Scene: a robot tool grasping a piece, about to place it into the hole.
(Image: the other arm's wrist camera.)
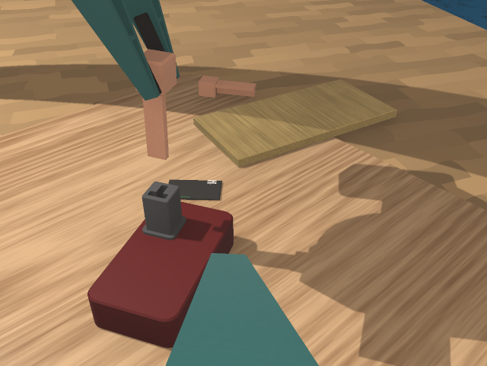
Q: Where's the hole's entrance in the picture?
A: [160, 191]

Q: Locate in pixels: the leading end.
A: [161, 153]

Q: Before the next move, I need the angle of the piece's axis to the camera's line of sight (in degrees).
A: 58 deg

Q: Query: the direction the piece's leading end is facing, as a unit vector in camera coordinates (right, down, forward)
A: [-0.04, 0.81, 0.58]

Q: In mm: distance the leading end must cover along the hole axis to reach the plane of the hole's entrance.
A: 18.7 mm

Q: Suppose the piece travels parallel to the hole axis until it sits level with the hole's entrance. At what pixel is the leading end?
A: [164, 185]

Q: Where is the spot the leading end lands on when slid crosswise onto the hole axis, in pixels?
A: [156, 158]

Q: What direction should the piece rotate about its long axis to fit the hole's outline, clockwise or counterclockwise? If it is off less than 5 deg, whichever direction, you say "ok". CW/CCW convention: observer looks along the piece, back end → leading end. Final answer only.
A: ok

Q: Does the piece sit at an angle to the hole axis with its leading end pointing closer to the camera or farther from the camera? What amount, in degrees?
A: farther, 1 deg

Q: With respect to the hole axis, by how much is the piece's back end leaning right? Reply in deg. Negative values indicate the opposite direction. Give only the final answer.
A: 2

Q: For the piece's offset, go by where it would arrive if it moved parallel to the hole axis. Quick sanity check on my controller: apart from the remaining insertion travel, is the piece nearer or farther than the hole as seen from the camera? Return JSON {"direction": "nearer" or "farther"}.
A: {"direction": "farther"}

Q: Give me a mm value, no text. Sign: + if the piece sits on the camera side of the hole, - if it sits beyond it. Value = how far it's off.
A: -4.5
